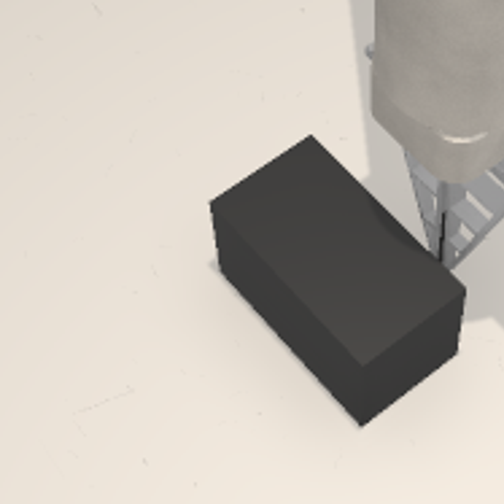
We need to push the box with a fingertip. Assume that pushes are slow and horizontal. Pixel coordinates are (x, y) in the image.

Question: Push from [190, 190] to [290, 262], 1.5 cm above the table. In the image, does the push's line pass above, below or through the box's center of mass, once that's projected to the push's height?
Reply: Through it

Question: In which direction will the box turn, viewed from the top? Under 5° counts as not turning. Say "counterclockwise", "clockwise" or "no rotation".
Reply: no rotation
